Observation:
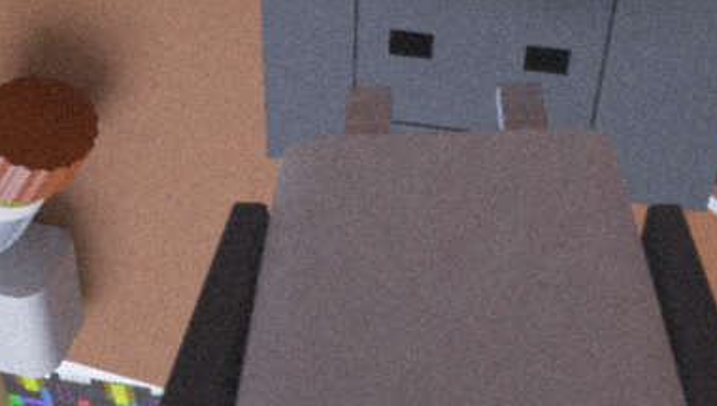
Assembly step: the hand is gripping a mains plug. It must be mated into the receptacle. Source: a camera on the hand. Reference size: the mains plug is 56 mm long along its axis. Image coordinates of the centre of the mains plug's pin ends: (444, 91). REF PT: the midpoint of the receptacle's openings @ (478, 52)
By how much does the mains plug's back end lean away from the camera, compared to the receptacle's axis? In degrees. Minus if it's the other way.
7.8

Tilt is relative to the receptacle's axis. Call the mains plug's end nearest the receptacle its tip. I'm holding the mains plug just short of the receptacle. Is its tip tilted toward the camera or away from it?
Toward the camera.

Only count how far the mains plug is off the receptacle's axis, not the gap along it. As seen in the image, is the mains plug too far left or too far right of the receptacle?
Too far left

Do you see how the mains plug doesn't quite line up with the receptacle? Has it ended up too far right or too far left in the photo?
It's ended up too far left.

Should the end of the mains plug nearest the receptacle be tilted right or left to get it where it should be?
right

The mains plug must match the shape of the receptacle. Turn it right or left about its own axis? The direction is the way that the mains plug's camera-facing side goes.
Right

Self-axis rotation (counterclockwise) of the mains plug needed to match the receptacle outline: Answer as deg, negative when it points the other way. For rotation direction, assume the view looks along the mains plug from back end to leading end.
-3.9

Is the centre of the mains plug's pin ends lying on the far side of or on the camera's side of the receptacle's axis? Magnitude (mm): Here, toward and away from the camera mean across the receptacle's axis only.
Far side, 1 mm

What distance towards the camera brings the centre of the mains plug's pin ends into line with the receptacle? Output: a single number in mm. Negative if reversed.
1

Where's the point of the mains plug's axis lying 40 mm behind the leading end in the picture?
(457, 357)

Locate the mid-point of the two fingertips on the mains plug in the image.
(457, 249)

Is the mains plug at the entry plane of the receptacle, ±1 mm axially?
No

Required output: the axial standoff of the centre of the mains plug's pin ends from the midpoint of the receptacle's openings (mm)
11 mm

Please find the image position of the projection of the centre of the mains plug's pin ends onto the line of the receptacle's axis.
(473, 91)

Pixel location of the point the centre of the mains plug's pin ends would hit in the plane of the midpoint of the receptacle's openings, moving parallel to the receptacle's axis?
(451, 52)

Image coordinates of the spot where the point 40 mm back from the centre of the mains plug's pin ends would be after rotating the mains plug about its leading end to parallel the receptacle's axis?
(402, 320)
